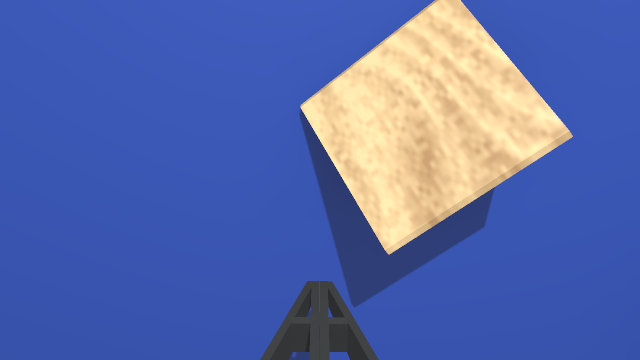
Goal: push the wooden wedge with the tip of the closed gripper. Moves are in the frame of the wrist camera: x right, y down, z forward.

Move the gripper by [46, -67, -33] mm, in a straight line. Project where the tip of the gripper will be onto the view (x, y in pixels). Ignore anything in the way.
[495, 61]

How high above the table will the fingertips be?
27 mm

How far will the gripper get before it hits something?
About 22 mm

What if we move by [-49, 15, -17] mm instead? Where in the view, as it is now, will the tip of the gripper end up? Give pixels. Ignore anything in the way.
[154, 354]

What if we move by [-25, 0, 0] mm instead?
[244, 288]
